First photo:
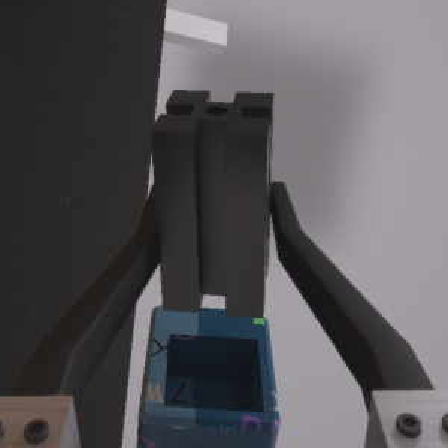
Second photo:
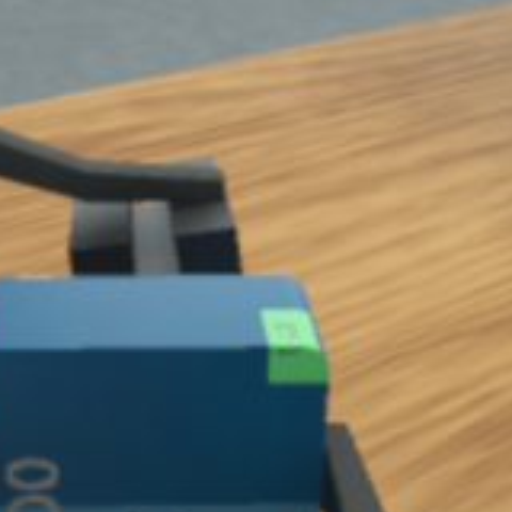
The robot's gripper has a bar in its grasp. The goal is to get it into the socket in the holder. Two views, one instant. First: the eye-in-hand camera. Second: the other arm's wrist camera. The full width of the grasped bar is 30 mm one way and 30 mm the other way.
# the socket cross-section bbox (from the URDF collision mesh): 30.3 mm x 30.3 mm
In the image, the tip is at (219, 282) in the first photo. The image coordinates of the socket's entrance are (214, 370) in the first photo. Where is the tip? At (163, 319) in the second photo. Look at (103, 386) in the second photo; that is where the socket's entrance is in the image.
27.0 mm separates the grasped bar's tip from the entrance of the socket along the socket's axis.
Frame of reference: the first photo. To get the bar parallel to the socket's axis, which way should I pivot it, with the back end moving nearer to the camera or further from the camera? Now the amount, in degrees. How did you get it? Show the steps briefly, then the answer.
If it were straight, the bar would be seen about 52° from end-on
It's seen about 52° from end-on
Its back end leans 52 - 52 = 0°
Answer: 0°
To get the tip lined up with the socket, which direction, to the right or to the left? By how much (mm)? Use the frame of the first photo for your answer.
1.8 mm right
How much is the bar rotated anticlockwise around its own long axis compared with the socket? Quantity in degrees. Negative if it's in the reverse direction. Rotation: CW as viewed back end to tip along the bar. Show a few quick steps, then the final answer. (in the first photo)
Across its tip, its midline runs from (172, 278) to (266, 285)
Matched to the socket, that would run from (171, 282) to (266, 281)
So it's rolled about 8° clockwise
Answer: -8
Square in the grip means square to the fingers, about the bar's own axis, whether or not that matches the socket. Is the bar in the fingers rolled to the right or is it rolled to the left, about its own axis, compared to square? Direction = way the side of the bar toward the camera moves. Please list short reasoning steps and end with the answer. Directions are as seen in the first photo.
Across its tip, its midline runs from (172, 278) to (266, 285)
Square in the fingers, that would run from (171, 282) to (266, 281)
So it's rolled about 8° to the left
Answer: Left
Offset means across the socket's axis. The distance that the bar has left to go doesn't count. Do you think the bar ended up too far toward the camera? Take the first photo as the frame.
No
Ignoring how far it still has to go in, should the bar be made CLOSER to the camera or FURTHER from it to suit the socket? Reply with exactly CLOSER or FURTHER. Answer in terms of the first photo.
CLOSER
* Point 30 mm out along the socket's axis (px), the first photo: (223, 296)
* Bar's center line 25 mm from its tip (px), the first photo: (218, 215)
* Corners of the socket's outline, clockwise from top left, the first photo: (169, 333), (257, 339), (264, 412), (163, 406)
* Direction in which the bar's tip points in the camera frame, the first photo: [0.02, 0.90, 0.44]
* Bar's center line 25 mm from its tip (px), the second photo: (159, 277)
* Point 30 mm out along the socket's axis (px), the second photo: (104, 308)
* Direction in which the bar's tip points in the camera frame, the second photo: [0.02, 0.35, -0.94]
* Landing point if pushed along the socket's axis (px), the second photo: (170, 390)
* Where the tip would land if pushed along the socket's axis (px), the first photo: (211, 346)
